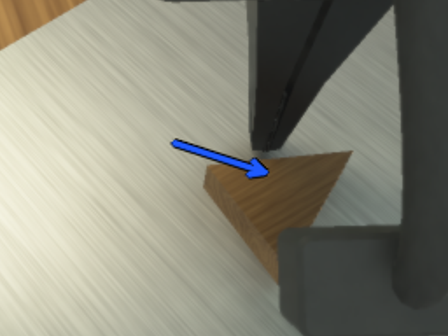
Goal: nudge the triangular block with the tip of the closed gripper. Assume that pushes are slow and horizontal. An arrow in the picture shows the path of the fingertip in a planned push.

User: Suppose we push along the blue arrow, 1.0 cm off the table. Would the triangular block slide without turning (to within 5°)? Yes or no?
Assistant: Yes
